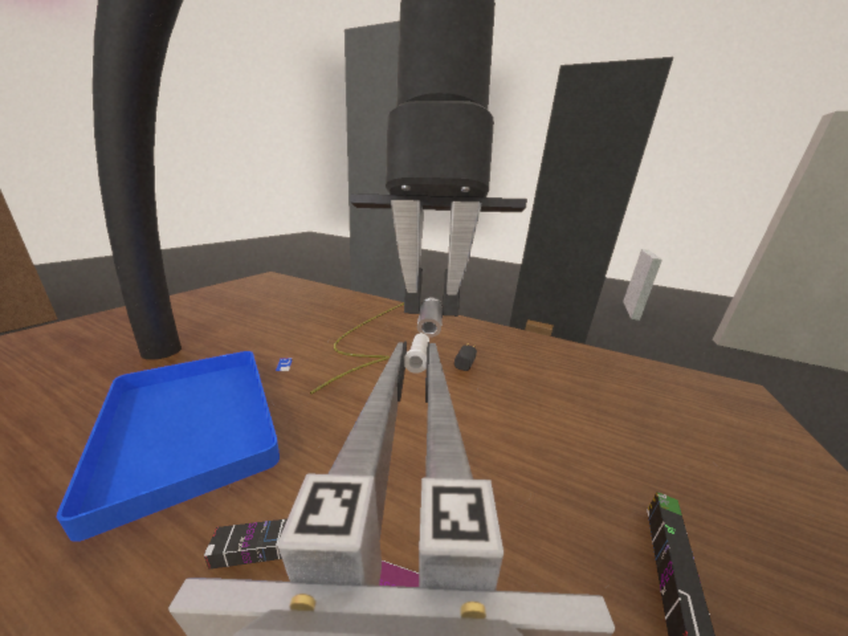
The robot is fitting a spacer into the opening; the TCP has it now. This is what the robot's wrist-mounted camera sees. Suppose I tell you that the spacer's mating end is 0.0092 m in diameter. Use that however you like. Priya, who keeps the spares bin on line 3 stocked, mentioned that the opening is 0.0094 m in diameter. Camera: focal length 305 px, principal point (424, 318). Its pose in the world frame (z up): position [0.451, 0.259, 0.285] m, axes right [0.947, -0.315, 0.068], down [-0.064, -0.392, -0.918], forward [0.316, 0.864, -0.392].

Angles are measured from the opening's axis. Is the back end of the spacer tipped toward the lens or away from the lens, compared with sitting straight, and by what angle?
Toward the lens, 20°

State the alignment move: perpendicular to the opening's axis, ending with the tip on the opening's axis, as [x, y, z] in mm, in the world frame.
[3.1, -1.4, 0.2]

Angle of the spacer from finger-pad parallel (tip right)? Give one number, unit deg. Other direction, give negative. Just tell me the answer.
4

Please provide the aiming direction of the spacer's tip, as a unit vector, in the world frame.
[0.41, 0.91, -0.09]
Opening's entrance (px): (429, 327)
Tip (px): (421, 340)
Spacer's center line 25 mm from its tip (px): (416, 358)
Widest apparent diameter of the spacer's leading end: 15 px
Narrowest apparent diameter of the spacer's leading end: 14 px
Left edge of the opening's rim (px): (421, 326)
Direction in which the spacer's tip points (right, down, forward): [0.10, -0.30, 0.95]
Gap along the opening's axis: 12.1 mm
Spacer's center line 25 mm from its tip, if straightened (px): (416, 372)
